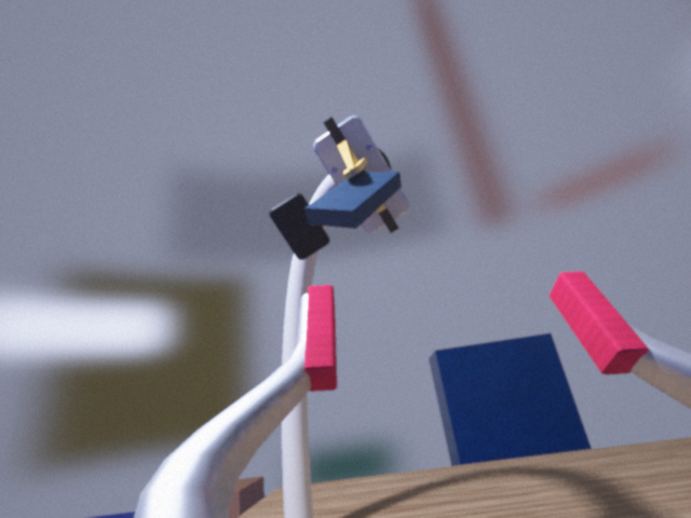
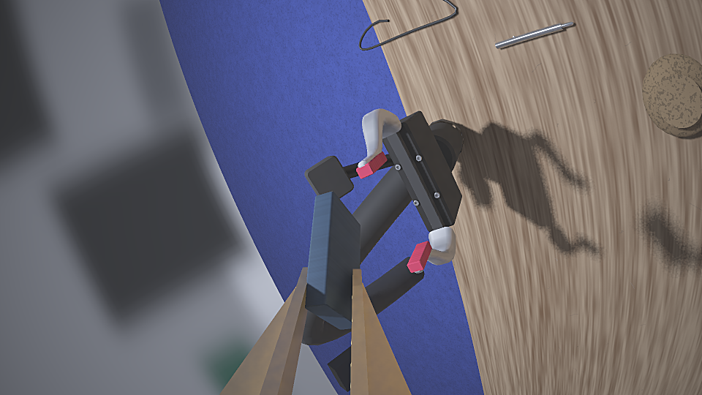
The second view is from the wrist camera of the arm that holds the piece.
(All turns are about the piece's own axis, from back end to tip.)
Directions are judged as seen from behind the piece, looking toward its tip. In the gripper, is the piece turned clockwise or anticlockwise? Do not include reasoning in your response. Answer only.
anticlockwise
